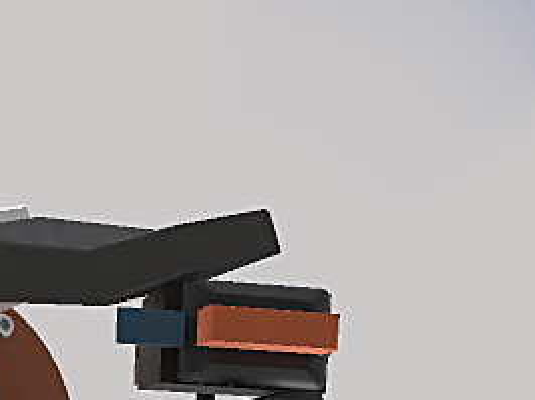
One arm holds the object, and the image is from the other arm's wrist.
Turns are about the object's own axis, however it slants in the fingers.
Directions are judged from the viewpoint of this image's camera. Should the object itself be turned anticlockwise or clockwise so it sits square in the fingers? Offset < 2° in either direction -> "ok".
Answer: Anticlockwise
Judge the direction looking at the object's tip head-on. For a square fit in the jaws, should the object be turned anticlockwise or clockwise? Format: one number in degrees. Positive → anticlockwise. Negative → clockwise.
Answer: 20
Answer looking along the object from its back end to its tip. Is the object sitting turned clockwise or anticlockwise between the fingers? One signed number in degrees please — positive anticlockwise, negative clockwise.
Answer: 20
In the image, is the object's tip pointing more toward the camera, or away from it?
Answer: Toward
